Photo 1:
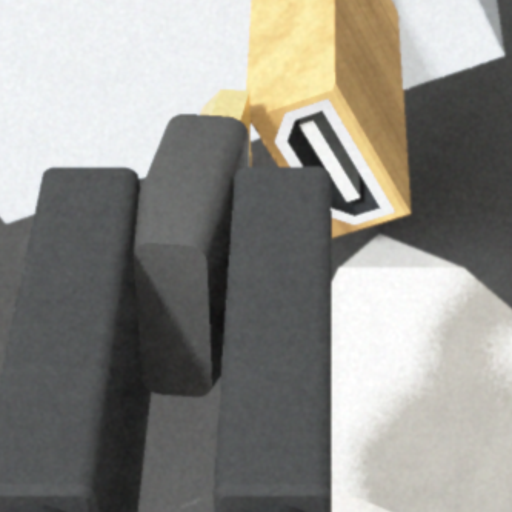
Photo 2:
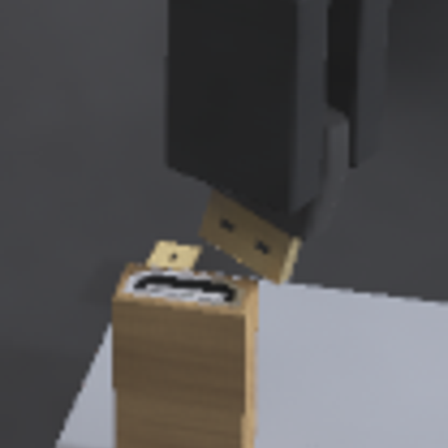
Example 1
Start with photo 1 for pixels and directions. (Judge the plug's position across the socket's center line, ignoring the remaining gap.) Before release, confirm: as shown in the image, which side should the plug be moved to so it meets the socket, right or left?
Right
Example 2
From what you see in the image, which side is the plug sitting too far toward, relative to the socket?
The left
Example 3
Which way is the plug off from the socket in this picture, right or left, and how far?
Left, 9.8 mm
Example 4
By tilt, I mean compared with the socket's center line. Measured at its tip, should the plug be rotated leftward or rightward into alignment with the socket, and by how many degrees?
Leftward, 6.6°
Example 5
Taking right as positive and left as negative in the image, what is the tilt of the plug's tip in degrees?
6.6°
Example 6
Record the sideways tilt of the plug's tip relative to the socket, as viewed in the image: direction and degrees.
Right, 6.6°
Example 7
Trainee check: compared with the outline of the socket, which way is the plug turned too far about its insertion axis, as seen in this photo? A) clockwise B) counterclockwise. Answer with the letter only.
A
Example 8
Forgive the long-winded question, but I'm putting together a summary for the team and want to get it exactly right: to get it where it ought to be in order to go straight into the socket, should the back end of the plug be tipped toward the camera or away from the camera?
Away
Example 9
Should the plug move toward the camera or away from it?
away
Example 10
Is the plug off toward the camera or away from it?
toward
